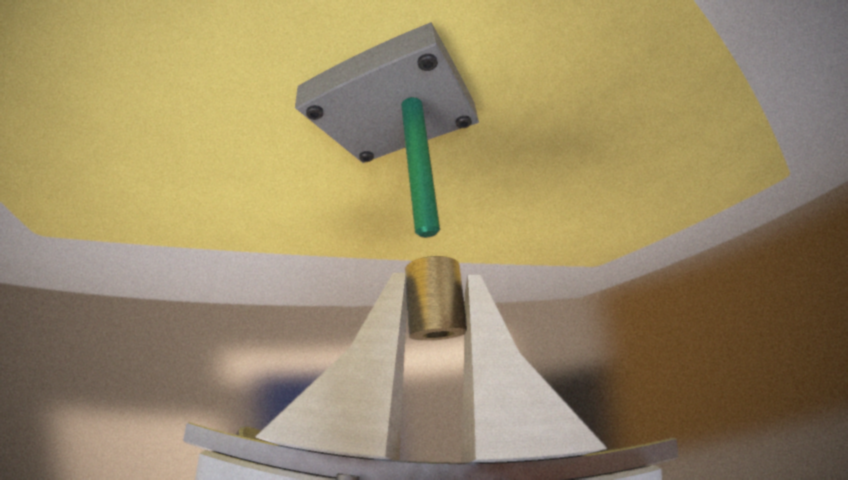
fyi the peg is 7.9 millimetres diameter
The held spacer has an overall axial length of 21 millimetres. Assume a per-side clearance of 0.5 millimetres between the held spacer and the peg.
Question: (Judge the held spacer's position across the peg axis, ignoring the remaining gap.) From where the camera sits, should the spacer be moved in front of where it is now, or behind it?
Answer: in front
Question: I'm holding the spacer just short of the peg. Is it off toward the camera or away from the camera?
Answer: It's off away from the camera.
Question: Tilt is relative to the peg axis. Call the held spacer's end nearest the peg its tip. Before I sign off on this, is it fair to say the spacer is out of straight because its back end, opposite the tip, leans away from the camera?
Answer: No
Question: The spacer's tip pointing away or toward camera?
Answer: away
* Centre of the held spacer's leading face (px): [432, 266]
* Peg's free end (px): [427, 234]
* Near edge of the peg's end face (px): [427, 231]
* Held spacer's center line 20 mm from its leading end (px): [438, 332]
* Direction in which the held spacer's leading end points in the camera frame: [-0.08, -0.89, 0.45]
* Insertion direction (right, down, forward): [-0.11, -0.93, 0.34]
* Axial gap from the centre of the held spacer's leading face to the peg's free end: 9.9 mm
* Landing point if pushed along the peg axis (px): [428, 236]
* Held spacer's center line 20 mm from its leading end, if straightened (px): [440, 333]
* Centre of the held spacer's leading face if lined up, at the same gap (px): [431, 265]
